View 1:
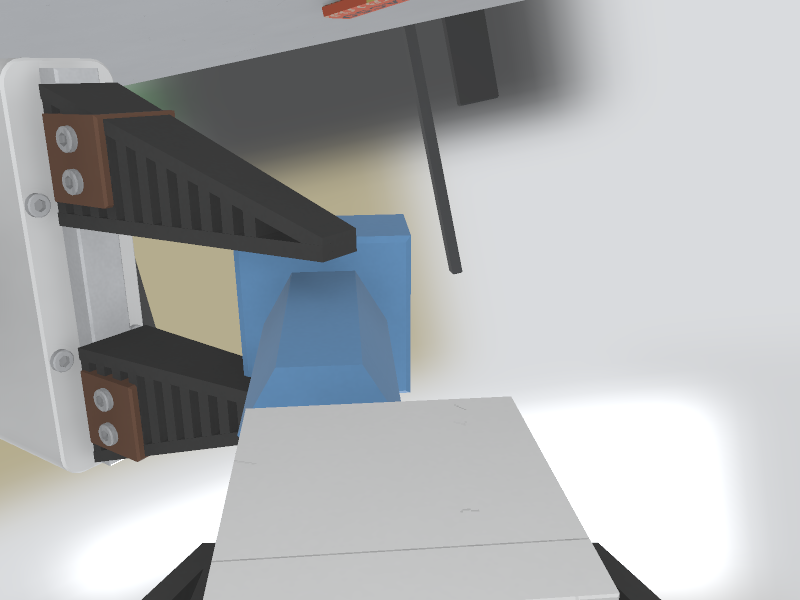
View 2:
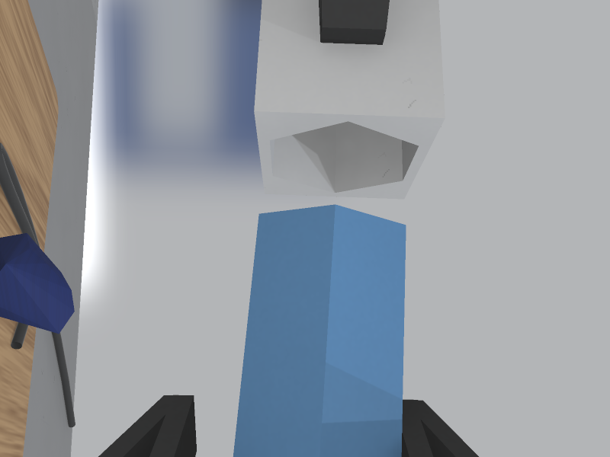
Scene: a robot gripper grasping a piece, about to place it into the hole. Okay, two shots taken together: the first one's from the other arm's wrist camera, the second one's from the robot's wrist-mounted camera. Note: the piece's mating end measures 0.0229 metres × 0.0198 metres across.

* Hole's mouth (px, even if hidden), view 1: x=381, y=503
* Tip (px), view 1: x=322, y=431
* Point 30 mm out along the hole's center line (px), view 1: x=367, y=393
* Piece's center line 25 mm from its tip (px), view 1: x=324, y=354
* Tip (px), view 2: x=329, y=232
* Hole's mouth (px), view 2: x=340, y=162
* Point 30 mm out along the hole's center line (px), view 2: x=338, y=346
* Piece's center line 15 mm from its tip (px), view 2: x=323, y=336
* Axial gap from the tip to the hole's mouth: 14.7 mm
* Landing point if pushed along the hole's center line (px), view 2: x=331, y=141
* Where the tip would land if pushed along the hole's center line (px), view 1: x=321, y=492
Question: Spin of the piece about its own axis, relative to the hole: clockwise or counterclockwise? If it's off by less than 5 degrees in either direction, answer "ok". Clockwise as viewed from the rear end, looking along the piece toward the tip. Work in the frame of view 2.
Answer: ok
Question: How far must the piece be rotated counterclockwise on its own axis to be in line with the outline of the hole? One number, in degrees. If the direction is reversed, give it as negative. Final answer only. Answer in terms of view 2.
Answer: 0
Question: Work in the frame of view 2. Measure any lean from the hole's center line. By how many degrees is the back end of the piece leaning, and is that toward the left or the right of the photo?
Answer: 2°, toward the left.
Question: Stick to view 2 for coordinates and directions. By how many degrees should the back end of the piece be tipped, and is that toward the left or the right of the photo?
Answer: 2°, toward the right.
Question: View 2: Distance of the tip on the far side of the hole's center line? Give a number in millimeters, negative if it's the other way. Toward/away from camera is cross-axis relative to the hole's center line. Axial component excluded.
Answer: -7.2
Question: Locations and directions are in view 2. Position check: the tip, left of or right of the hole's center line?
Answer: Left
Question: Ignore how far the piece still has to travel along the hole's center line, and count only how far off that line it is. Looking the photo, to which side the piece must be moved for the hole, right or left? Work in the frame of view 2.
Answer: Right
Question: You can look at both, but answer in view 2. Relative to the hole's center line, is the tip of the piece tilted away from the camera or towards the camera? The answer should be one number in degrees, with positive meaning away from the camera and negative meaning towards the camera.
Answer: -1
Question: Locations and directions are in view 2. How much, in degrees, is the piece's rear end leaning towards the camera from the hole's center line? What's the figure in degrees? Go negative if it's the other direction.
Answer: -1
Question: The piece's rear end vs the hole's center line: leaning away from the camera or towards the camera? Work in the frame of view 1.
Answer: Towards
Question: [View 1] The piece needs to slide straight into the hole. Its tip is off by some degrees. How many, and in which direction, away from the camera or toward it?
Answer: 2 degrees, away from the camera.
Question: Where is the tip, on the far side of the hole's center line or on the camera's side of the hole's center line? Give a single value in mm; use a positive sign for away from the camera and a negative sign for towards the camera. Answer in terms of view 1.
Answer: -2.2
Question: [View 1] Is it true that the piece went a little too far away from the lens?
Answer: No
